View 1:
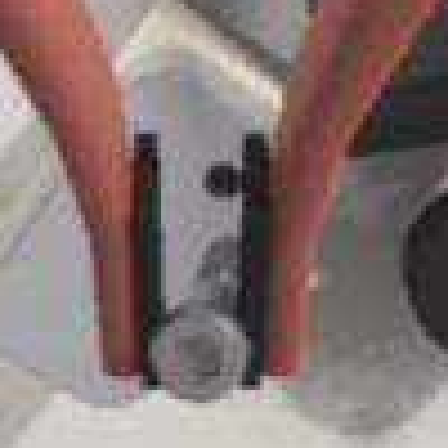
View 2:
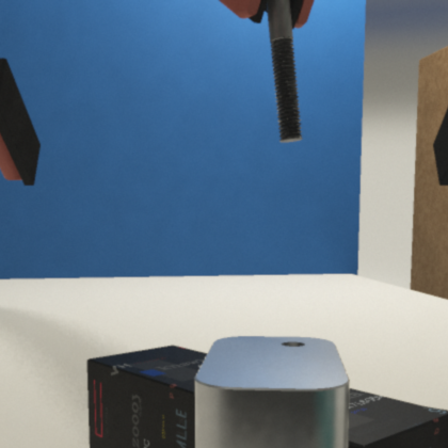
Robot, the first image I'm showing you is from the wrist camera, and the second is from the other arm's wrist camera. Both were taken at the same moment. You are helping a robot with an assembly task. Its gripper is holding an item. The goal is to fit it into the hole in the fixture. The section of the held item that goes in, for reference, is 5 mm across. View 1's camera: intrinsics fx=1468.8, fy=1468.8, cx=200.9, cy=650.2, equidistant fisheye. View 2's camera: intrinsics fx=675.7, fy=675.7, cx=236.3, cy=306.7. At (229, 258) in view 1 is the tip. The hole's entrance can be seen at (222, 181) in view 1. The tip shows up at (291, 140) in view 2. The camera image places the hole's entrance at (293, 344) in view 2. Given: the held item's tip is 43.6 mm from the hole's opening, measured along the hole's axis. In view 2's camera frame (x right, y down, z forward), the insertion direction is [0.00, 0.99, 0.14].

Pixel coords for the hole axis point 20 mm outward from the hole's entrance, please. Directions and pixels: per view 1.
(225, 219)

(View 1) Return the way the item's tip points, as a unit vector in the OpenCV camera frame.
[0.08, -0.46, 0.89]

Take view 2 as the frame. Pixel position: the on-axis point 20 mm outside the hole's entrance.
(294, 252)

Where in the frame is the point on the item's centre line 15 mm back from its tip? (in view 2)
(284, 67)

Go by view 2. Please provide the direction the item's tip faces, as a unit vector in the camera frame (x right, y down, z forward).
[0.11, 0.99, 0.12]

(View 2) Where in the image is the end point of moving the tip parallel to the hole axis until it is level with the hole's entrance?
(288, 342)

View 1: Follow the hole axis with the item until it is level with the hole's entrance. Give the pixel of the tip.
(223, 167)

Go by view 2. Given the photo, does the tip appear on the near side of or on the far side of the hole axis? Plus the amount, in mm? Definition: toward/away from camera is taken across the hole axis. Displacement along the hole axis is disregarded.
1.6 mm to the far side

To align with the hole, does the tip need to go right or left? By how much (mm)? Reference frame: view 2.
1.1 mm right

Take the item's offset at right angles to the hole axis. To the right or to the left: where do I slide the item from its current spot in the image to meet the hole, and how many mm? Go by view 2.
To the right, 1.1 mm

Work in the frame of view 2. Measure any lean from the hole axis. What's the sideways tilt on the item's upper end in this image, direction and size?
Left, 6.4°

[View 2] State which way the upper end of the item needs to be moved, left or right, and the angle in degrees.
Right, 6.4 degrees

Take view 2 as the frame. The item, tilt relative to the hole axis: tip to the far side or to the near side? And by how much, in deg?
0.6 degrees to the near side

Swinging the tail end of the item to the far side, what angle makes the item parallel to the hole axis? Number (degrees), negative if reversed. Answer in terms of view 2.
-0.6

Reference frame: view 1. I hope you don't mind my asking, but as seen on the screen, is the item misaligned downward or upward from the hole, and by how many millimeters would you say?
Upward, 1.9 mm
